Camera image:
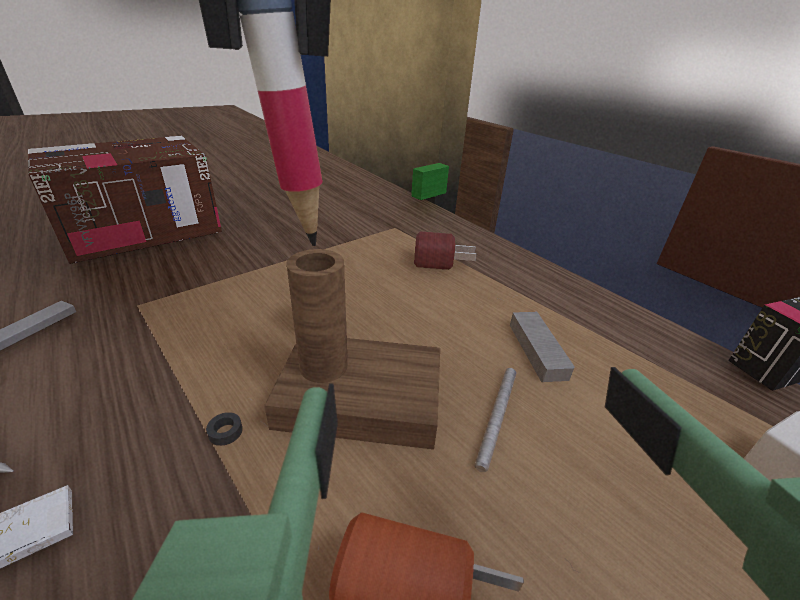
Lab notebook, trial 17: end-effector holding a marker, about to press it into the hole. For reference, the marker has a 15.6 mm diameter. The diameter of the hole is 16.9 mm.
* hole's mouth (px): (315, 261)
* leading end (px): (314, 245)
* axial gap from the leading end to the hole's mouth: 10.7 mm
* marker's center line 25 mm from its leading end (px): (301, 185)
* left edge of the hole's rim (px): (295, 263)
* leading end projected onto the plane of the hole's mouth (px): (315, 268)
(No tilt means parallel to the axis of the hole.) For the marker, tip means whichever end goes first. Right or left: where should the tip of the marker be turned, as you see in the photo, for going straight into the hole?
left
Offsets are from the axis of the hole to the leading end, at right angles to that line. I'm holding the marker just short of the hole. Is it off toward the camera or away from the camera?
It's off toward the camera.
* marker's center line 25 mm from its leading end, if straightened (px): (309, 184)
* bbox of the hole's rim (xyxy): [295, 252, 335, 271]
